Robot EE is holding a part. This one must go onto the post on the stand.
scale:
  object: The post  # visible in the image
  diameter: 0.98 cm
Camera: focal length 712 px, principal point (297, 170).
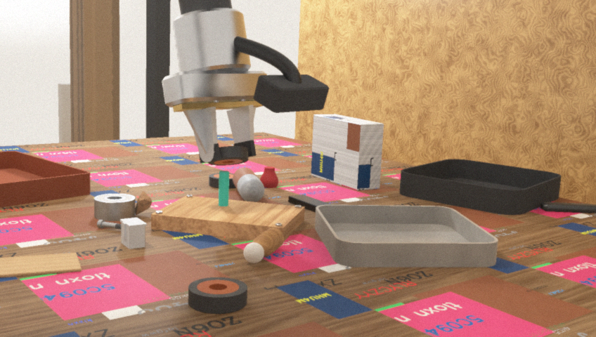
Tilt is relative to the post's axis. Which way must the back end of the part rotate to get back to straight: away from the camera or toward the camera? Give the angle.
Toward the camera, 20°
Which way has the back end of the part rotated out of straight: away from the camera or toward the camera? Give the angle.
Away from the camera, 20°
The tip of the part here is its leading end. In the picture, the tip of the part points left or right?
right
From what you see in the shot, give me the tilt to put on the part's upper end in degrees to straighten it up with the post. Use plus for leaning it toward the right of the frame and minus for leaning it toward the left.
6°
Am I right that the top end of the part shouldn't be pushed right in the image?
No
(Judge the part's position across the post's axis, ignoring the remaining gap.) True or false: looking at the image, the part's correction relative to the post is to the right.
False
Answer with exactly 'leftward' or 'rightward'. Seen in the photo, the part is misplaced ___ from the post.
rightward
